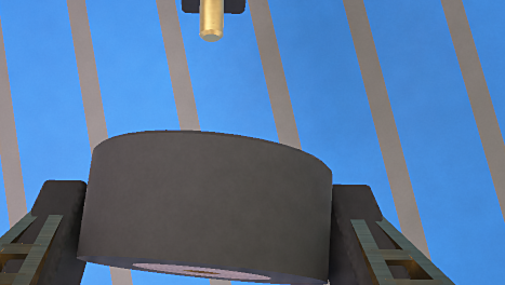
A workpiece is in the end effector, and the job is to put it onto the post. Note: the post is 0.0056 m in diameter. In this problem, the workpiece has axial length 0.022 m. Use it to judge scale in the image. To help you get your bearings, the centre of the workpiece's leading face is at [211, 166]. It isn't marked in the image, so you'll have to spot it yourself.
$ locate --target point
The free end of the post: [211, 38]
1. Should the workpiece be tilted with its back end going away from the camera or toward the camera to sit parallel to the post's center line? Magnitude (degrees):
away, 0.2°
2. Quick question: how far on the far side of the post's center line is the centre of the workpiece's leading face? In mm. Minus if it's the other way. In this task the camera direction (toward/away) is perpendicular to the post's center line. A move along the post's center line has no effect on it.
-4
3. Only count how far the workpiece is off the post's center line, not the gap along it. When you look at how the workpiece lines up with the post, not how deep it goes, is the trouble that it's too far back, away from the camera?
No
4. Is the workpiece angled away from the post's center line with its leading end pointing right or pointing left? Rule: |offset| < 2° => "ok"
right
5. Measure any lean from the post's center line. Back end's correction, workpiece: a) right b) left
a
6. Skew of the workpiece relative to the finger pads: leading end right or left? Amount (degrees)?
right, 4.8°
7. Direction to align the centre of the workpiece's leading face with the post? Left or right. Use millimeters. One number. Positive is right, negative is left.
-1
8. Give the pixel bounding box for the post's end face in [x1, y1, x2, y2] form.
[202, 34, 220, 42]
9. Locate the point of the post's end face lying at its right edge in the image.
[220, 38]
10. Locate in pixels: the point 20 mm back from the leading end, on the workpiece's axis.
[202, 262]
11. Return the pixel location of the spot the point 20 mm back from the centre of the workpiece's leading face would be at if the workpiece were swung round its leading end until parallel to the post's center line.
[210, 262]
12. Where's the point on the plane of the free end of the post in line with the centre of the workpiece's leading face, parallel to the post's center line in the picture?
[213, 29]
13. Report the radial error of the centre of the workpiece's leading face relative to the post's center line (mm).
4 mm
